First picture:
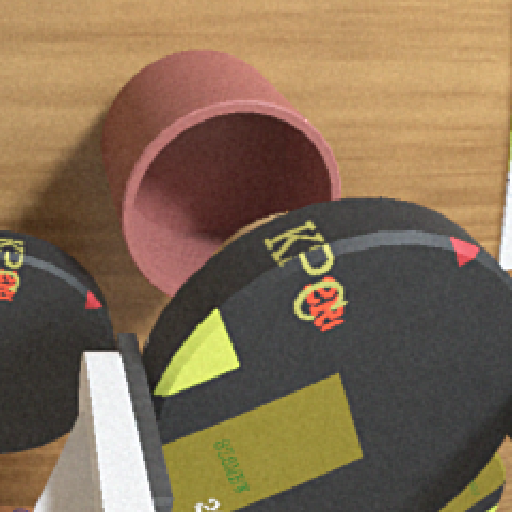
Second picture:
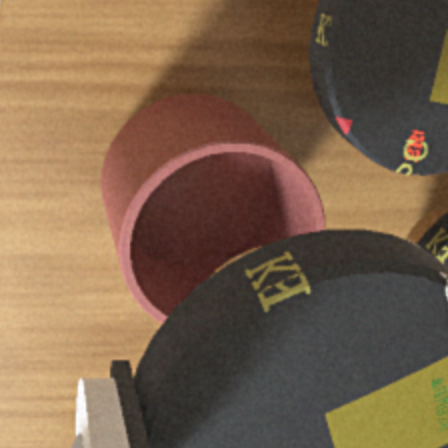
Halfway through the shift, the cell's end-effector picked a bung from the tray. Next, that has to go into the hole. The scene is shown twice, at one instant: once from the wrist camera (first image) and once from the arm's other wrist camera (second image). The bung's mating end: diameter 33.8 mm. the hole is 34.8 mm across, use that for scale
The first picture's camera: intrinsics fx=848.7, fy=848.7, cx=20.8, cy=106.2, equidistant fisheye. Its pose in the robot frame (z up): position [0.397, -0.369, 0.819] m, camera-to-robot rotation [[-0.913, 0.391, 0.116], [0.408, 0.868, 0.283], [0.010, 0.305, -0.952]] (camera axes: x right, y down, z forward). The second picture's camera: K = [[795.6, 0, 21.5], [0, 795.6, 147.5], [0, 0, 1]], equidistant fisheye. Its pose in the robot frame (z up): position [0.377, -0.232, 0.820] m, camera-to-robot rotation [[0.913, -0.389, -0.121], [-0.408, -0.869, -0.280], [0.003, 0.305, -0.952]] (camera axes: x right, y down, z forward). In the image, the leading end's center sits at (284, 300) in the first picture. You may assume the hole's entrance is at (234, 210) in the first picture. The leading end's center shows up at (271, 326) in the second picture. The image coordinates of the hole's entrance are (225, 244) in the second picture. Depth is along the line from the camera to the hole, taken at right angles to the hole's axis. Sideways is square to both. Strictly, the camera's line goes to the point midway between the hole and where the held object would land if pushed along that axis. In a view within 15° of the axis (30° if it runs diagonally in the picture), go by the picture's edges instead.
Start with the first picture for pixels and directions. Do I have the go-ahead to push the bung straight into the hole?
Yes. It's lined up and straight, so slide it straight in.
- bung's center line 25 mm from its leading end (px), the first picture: (345, 410)
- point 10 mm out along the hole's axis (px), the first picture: (250, 237)
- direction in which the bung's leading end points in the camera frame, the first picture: [-0.02, -0.31, 0.95]
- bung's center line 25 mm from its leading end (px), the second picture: (326, 429)
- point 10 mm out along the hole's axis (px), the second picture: (239, 269)
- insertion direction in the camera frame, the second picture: [0.00, -0.31, 0.95]
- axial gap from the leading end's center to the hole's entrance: 29.3 mm
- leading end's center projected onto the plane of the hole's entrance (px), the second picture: (225, 243)
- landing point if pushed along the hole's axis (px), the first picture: (234, 211)
